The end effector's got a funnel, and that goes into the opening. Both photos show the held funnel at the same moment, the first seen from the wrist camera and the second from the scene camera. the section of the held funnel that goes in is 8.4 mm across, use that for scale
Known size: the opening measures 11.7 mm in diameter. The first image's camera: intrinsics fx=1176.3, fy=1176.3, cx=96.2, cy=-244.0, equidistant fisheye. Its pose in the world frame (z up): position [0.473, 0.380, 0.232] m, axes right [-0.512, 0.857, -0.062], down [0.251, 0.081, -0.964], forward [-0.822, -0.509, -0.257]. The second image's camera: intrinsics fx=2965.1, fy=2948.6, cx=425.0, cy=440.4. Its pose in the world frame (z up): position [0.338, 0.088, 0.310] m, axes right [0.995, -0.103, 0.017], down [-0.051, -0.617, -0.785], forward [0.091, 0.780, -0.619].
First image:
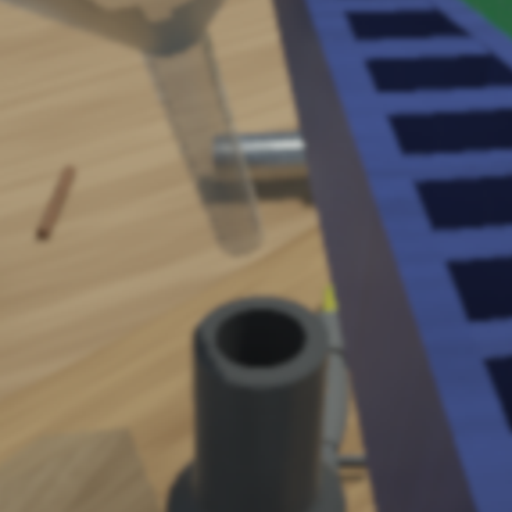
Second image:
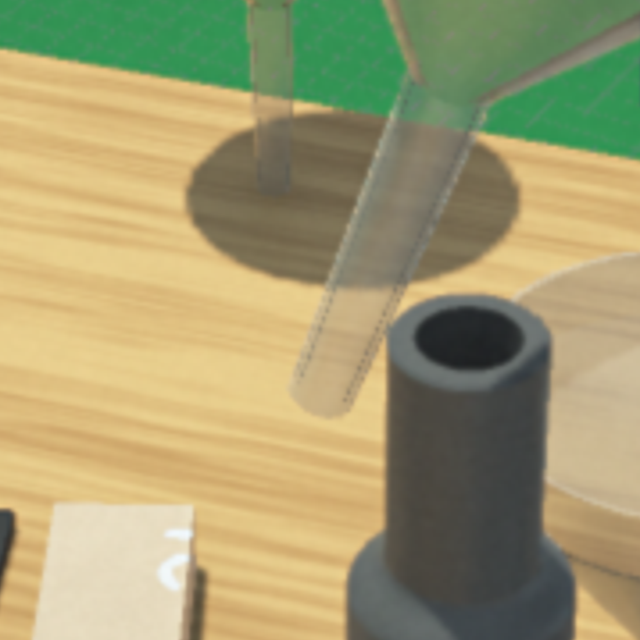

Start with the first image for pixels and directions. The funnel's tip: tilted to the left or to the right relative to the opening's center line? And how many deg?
11° right
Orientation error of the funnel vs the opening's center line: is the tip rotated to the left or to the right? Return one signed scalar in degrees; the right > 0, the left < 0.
11
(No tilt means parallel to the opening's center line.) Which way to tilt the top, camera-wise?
Away from the camera.
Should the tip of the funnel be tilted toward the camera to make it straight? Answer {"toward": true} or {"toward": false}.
{"toward": true}
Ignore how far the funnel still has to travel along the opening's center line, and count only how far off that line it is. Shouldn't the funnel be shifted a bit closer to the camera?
Yes
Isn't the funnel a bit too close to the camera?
No
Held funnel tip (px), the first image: (241, 237)
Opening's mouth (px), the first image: (260, 337)
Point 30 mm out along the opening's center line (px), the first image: (263, 146)
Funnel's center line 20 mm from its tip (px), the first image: (209, 146)
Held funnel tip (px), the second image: (320, 395)
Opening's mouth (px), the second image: (469, 338)
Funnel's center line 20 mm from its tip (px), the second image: (382, 247)
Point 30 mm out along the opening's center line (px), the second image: (477, 93)
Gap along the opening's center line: 1.3 mm
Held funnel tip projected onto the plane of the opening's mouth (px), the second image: (320, 406)
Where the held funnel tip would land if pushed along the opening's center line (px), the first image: (241, 244)
